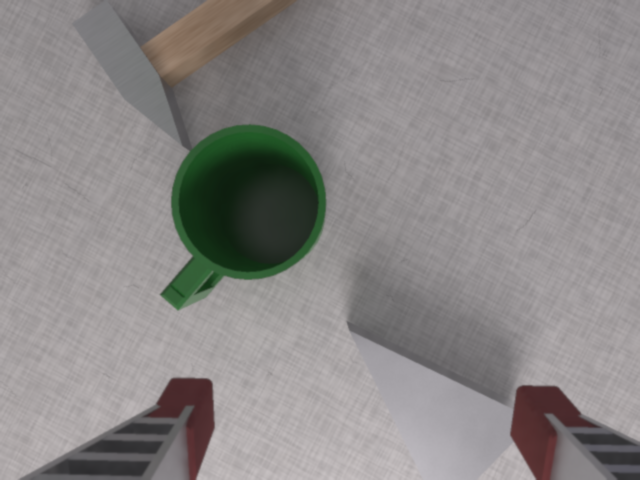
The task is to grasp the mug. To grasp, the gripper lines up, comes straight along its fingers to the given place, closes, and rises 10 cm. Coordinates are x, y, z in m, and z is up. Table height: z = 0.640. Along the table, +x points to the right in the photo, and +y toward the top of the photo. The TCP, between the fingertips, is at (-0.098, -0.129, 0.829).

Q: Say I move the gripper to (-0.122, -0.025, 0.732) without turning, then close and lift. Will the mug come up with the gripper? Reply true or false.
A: false

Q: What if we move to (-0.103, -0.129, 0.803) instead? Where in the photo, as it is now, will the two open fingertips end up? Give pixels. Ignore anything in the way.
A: (221, 372) and (459, 377)

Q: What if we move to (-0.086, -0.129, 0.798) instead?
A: (280, 367) and (510, 372)

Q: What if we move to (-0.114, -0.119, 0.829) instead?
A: (149, 358) and (446, 365)

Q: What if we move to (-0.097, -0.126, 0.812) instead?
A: (233, 369) and (489, 375)

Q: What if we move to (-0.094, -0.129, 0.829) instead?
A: (234, 404) and (532, 411)
